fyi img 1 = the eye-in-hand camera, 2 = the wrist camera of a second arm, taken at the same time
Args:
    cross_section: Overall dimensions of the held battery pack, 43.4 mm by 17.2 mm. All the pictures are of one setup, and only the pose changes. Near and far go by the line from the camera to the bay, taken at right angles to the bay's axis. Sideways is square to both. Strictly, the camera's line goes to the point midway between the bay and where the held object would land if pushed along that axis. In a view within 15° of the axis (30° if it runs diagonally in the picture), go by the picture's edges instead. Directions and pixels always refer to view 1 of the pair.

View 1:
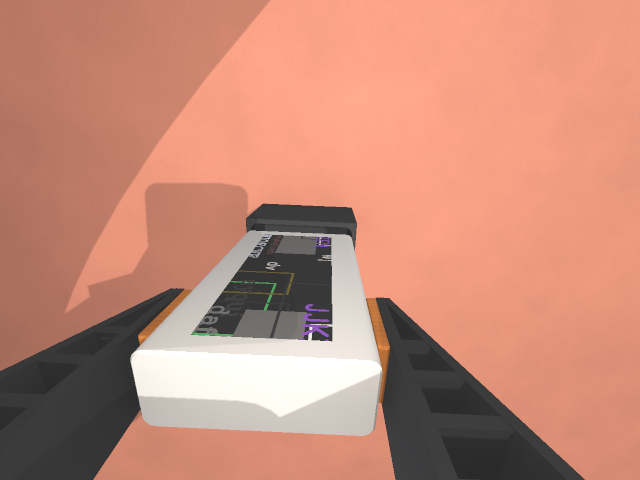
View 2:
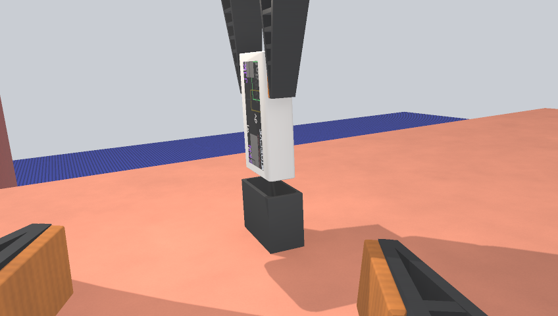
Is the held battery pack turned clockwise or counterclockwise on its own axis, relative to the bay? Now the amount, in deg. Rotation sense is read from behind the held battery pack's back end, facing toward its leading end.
0°
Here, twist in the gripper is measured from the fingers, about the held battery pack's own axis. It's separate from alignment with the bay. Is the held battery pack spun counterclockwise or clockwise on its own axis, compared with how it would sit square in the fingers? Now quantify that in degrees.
0°
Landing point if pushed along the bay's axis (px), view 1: x=300, y=245

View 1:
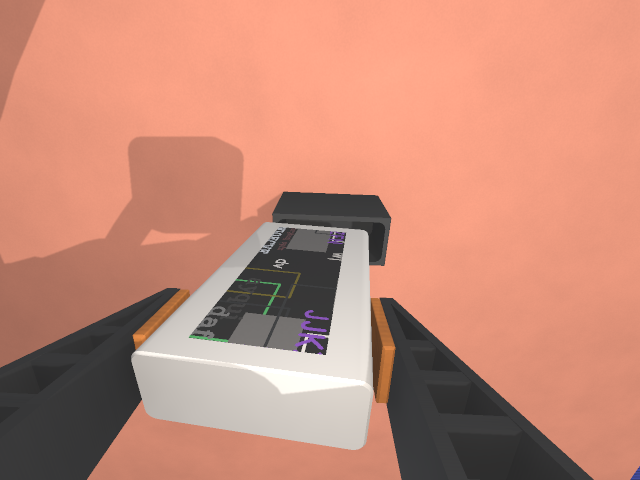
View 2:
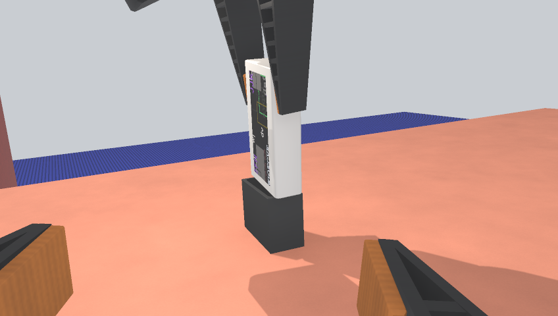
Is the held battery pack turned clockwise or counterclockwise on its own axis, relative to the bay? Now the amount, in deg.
0°
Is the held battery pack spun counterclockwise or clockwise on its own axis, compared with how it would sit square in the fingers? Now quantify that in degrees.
0°
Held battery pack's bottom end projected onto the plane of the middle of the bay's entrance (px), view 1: x=314, y=242

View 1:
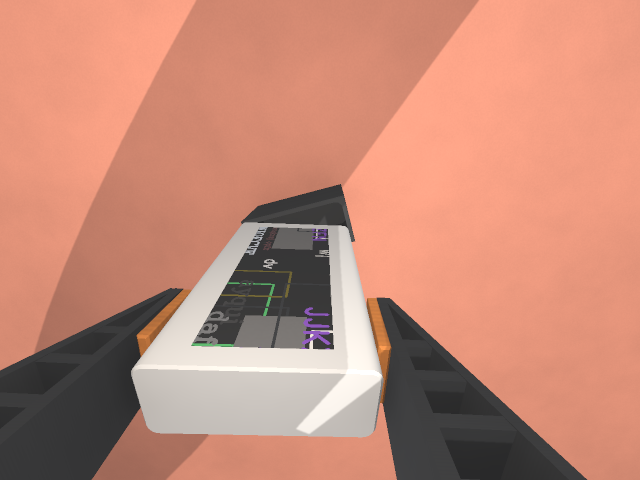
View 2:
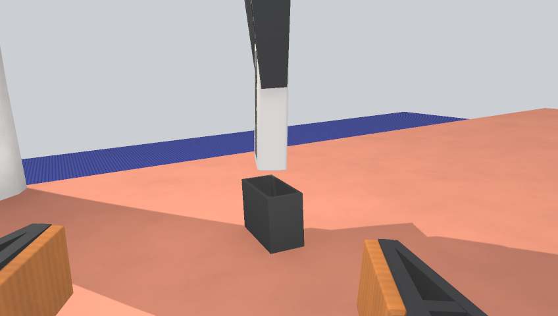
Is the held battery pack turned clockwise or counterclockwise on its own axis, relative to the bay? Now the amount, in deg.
Clockwise, 17°
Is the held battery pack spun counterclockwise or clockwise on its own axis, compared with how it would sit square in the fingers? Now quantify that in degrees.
0°
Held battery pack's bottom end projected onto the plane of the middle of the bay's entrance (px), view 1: x=298, y=232

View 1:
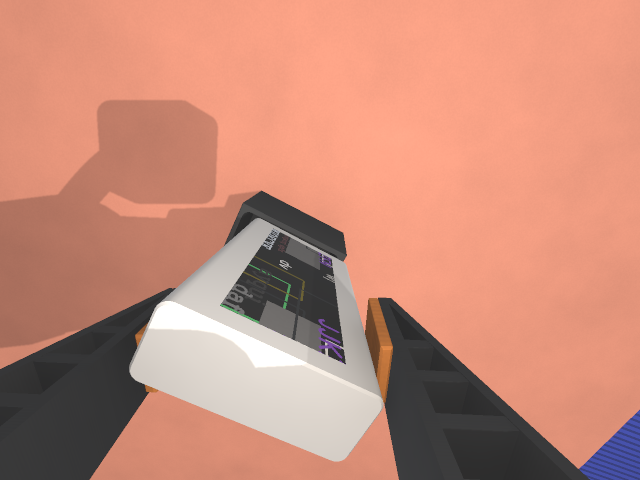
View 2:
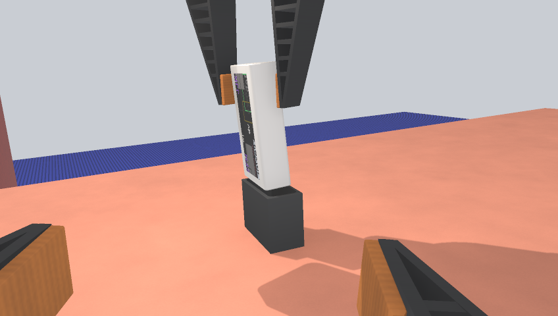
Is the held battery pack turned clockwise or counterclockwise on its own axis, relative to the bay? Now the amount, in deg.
Clockwise, 1°
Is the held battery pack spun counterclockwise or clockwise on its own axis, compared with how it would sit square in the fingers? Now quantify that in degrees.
Clockwise, 27°
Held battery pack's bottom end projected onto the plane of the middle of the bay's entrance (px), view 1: x=294, y=255

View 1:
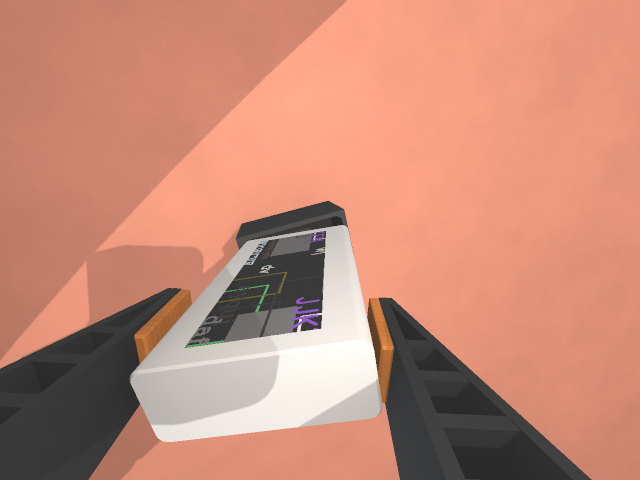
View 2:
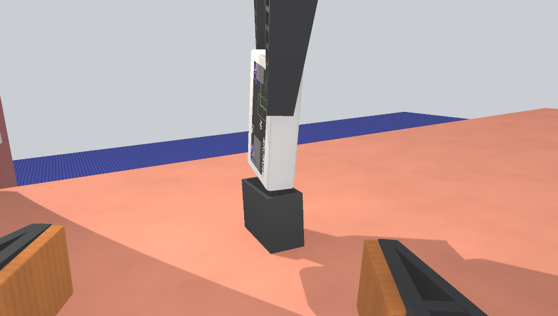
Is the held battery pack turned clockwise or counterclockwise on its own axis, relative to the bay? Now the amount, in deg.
Clockwise, 3°
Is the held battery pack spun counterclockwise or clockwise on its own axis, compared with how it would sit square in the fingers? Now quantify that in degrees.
Counterclockwise, 12°
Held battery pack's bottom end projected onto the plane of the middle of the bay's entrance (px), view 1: x=297, y=247

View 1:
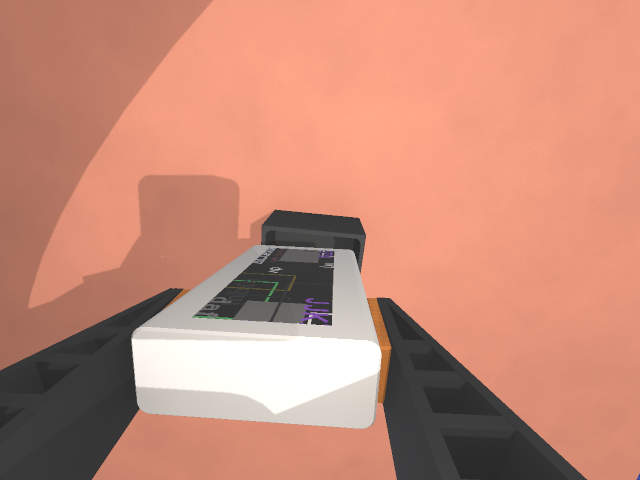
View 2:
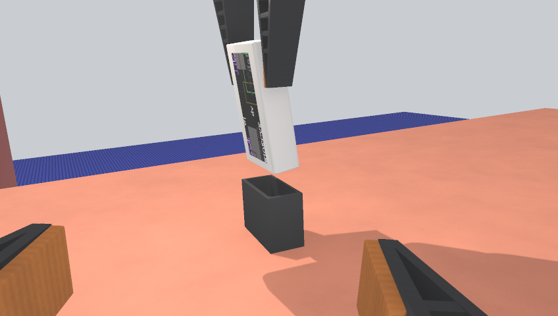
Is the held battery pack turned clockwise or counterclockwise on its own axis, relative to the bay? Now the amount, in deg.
Counterclockwise, 3°
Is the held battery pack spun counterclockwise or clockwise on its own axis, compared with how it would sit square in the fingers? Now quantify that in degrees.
0°
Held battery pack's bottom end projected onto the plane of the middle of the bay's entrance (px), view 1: x=305, y=254
